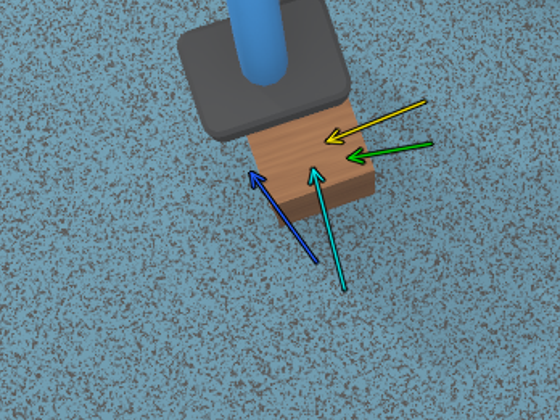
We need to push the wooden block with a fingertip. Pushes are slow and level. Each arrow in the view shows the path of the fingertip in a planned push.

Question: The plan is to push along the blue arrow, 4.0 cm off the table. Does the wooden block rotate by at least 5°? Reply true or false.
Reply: true
